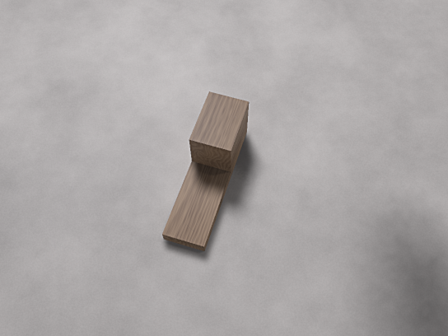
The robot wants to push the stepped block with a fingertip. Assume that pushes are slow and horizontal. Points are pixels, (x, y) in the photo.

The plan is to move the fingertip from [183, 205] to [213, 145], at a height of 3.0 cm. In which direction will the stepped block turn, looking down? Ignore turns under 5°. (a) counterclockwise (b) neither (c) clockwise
b
